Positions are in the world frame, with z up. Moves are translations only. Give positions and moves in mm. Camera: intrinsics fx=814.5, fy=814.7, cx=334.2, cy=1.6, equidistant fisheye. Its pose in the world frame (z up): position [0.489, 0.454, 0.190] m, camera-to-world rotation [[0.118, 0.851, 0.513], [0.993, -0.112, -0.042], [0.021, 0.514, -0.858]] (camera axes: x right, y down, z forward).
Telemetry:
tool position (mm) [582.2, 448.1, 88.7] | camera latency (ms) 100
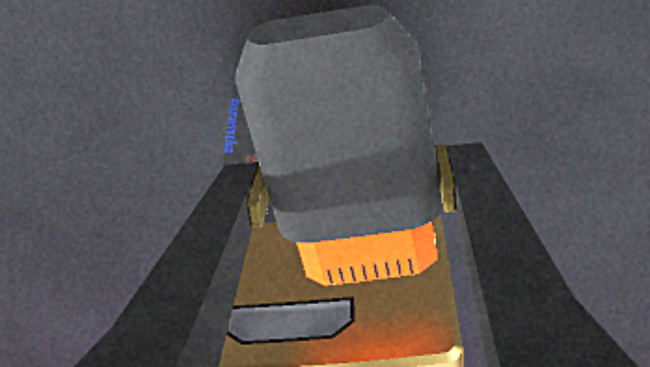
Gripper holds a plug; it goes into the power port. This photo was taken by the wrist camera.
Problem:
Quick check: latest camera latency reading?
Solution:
100 ms
